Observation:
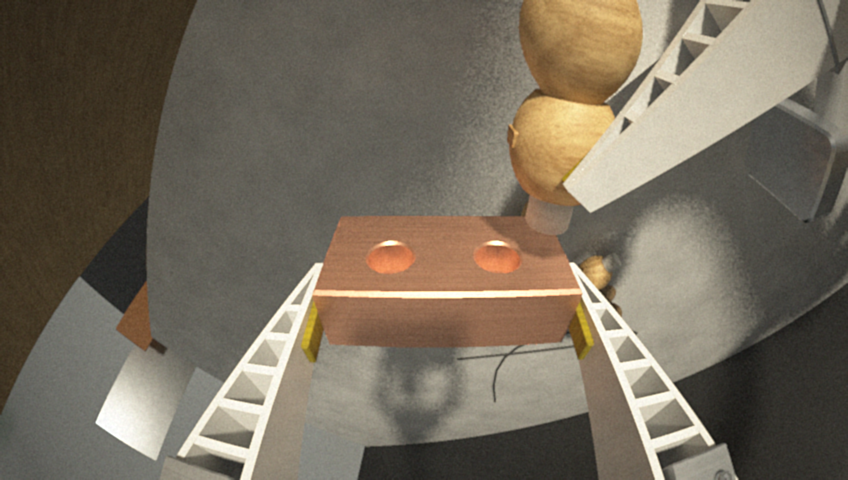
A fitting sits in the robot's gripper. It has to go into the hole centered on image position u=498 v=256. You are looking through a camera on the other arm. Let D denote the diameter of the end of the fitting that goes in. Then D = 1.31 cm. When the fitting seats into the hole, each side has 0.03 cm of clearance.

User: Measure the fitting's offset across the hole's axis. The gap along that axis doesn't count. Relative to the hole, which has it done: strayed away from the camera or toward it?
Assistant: away
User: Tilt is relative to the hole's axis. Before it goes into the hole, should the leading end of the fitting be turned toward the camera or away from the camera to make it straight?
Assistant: away
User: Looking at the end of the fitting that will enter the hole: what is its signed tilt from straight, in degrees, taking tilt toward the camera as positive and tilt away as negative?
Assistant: 2°
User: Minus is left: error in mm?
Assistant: 12.4 mm
